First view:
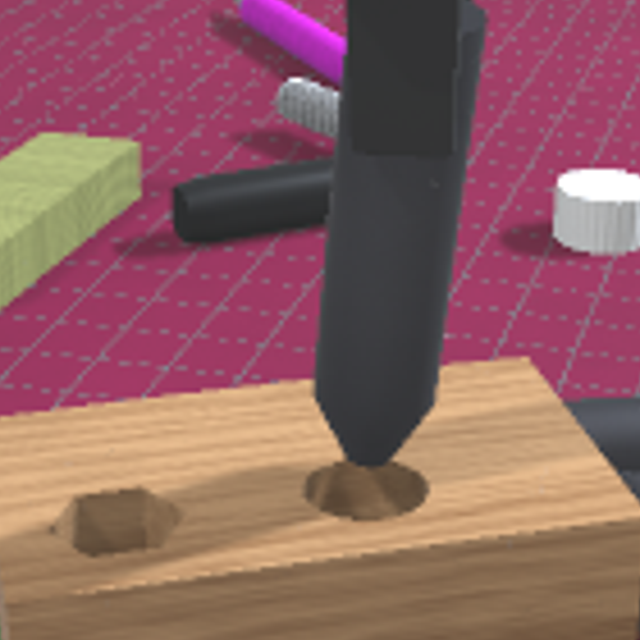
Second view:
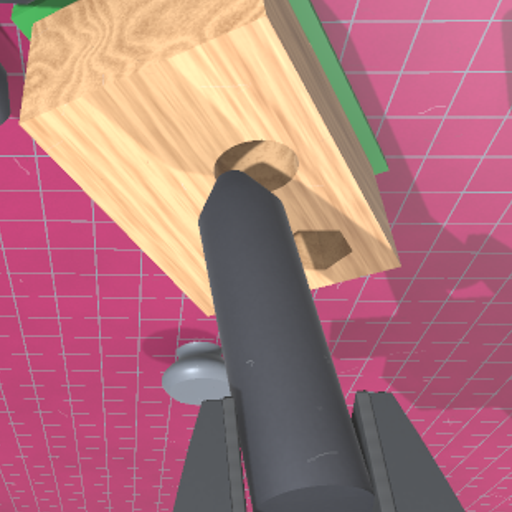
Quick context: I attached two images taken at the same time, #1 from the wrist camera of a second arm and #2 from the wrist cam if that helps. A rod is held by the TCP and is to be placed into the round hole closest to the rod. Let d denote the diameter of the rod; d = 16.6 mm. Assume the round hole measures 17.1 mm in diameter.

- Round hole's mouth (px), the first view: [366, 488]
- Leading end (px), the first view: [367, 453]
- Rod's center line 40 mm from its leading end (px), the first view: [396, 190]
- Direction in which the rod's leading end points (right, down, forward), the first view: [-0.16, 0.75, 0.64]
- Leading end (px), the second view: [232, 182]
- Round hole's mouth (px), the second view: [255, 168]
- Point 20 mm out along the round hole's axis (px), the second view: [268, 250]
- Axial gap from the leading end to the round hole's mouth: 3 mm
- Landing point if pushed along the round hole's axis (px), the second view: [230, 172]
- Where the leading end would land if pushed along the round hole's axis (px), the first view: [367, 470]

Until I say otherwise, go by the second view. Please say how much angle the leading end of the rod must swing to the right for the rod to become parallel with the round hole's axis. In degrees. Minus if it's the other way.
+5.1

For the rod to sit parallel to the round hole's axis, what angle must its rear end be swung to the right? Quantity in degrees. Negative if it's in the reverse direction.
-5.1

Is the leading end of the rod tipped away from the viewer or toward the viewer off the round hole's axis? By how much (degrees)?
Away, 4.5°

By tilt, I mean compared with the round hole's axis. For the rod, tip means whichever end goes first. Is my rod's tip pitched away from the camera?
Yes.

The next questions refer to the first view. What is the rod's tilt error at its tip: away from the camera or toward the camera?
The tip is off by 5.4° away from the camera.
